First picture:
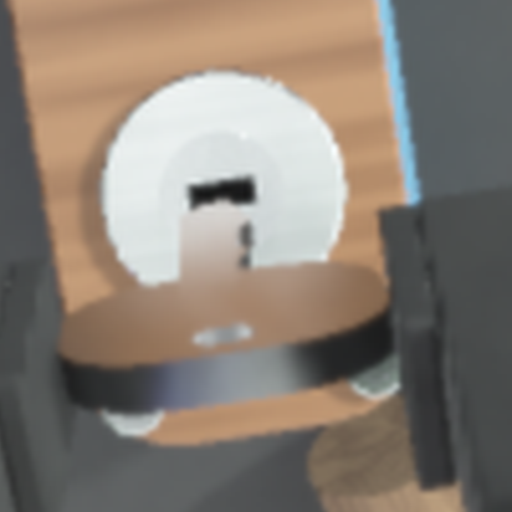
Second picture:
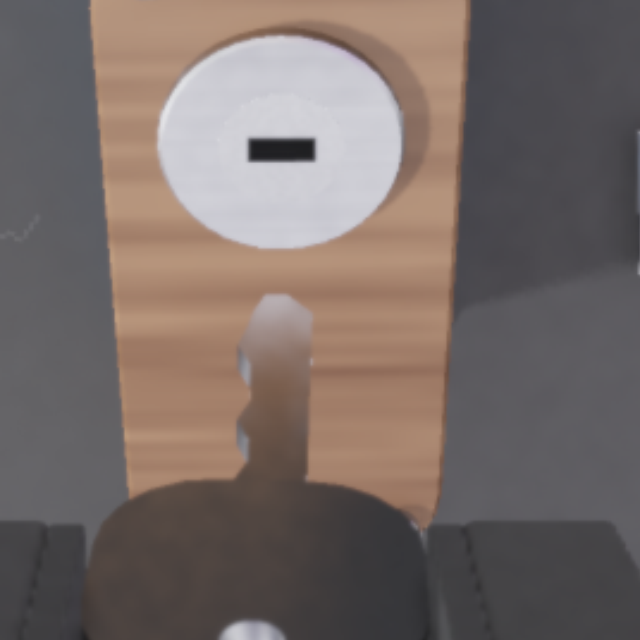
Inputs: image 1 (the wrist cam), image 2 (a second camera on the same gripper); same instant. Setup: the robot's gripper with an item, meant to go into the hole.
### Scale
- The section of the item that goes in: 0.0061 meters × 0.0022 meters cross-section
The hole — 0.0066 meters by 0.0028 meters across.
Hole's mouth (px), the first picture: (221, 194)
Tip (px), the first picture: (217, 216)
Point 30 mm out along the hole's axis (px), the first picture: (206, 221)
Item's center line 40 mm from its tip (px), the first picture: (225, 337)
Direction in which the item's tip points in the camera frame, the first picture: [0.01, -0.29, 0.96]
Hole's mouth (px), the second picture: (281, 149)
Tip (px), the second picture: (276, 306)
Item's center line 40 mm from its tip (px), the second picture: (255, 608)
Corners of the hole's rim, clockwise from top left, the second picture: (246, 137), (316, 136), (316, 161), (247, 162)
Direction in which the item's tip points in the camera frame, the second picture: [0.04, -0.48, 0.88]
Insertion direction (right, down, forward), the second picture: [0.00, -0.59, 0.81]
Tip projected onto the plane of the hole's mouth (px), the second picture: (274, 148)
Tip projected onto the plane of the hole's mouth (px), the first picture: (228, 194)
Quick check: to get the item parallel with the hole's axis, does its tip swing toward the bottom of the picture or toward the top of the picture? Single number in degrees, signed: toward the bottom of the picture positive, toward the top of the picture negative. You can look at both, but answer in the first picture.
+7
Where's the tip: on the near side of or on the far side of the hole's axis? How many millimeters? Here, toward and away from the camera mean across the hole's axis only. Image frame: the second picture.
0 mm
